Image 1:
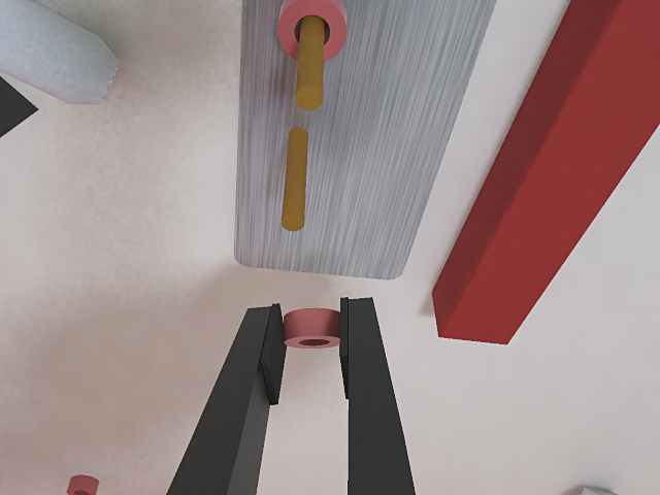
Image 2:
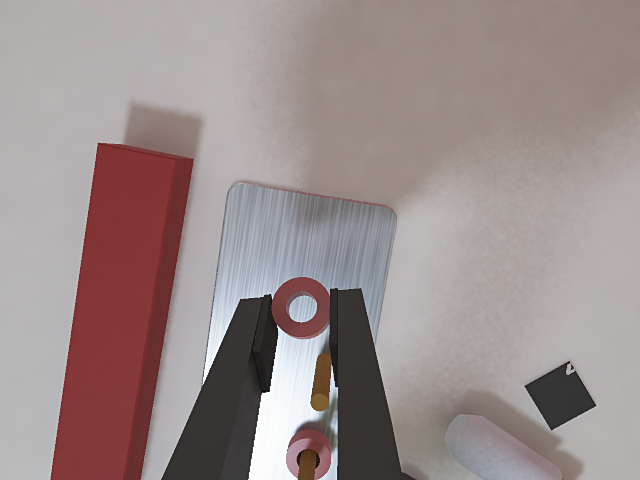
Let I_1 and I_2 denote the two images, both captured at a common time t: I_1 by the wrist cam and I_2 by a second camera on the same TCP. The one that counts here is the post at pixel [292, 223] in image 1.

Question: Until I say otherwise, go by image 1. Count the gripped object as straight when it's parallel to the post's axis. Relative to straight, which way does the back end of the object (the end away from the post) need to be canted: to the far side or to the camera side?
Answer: Camera side
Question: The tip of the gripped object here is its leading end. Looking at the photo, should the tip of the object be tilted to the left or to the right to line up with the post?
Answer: To the right.
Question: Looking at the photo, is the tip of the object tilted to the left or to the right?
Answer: To the left.
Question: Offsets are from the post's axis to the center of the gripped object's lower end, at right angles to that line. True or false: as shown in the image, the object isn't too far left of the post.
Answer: True
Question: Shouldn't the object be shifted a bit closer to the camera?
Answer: Yes
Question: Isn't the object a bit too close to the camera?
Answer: No
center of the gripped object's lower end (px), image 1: (313,315)
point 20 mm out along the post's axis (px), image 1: (289,280)
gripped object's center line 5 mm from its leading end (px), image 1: (313,332)
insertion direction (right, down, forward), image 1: [0.00, -0.72, 0.70]
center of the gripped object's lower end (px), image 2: (304,310)
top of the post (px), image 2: (319,402)
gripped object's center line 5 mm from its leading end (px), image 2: (302,308)
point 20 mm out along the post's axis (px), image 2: (316,431)
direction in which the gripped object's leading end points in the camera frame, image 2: [0.06, 0.26, 0.96]
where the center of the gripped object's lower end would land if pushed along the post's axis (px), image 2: (305,305)
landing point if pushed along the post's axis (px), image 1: (314,300)
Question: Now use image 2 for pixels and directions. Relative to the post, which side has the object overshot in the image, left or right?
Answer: Left
